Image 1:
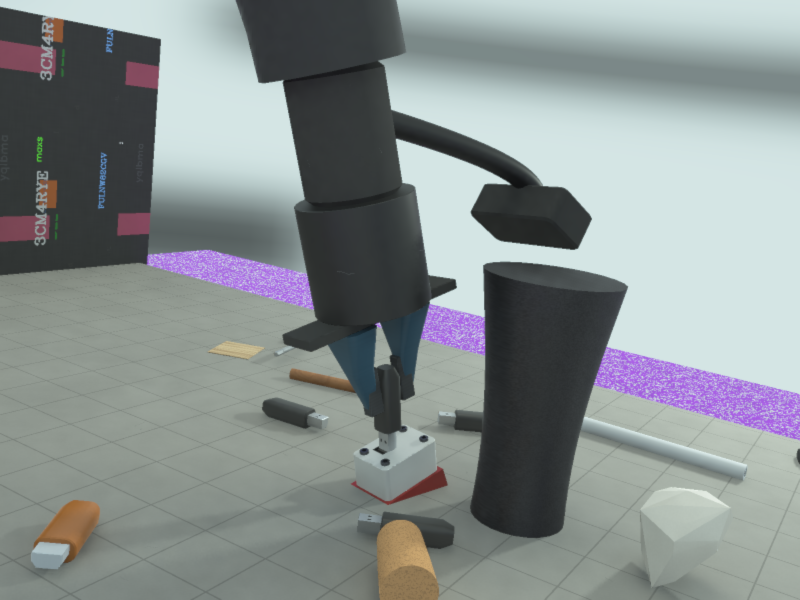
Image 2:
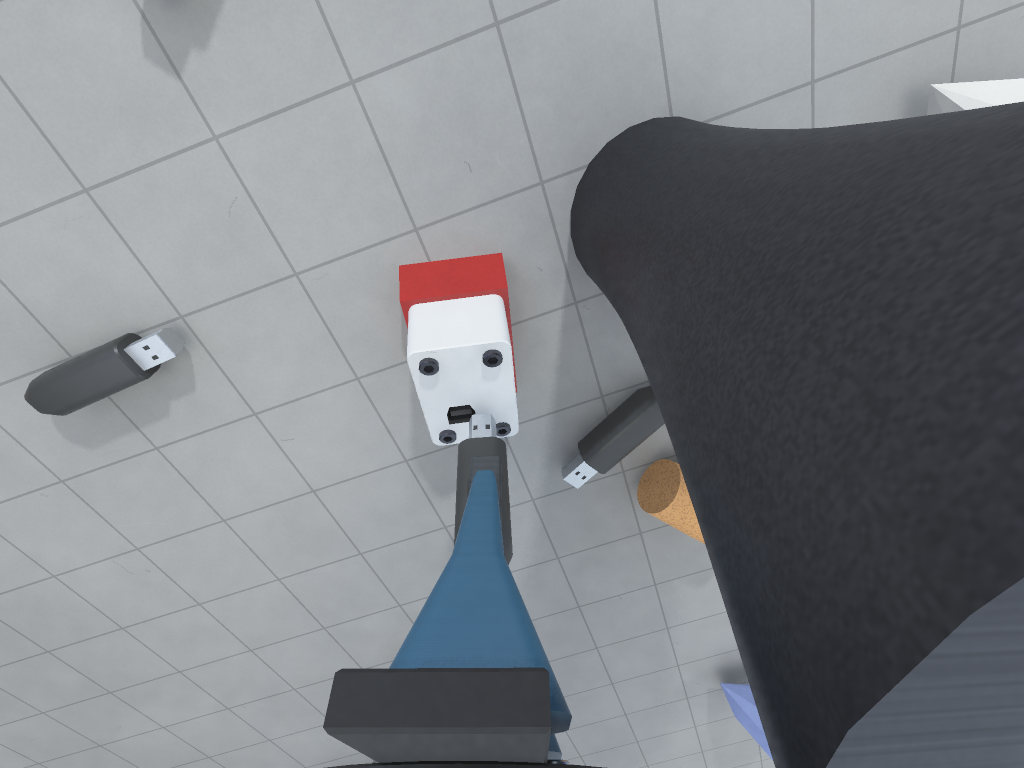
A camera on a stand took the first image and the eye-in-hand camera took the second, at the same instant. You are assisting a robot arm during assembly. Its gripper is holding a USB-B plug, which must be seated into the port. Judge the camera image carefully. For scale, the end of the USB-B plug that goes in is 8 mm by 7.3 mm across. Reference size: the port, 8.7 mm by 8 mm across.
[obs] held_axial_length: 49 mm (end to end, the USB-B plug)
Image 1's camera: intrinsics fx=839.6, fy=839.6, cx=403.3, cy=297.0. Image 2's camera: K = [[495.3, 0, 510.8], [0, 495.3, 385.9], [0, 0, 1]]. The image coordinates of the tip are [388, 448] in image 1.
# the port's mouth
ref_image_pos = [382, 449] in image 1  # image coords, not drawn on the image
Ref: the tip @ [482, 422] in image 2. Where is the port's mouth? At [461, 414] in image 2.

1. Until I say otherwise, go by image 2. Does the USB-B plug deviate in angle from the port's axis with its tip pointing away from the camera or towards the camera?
away
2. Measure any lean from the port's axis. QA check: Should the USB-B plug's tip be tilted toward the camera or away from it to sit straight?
The tip should be tilted 6° toward the camera.
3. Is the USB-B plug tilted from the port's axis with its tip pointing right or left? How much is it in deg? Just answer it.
4 degrees right
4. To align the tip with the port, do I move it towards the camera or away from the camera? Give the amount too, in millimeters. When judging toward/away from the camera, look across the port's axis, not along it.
0.3 mm towards
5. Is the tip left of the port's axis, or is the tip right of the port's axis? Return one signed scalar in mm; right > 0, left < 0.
6.2
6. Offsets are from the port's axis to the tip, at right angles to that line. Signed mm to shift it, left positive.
6.2 mm
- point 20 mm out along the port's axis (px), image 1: [379, 419]
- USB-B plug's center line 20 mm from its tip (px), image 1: [387, 415]
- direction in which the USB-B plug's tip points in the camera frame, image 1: [0.03, 0.96, 0.27]
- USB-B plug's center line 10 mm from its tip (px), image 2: [482, 446]
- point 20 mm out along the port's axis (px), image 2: [464, 469]
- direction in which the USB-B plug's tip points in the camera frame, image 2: [-0.05, -0.64, 0.76]
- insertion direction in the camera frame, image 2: [-0.11, -0.72, 0.68]
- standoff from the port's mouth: 3.5 mm
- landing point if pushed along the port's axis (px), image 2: [481, 413]
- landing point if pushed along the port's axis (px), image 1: [389, 453]
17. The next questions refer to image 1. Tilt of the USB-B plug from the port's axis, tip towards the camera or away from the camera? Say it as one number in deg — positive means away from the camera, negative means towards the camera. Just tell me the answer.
-7
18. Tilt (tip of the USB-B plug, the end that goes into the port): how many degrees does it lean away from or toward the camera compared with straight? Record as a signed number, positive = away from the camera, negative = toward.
-7°
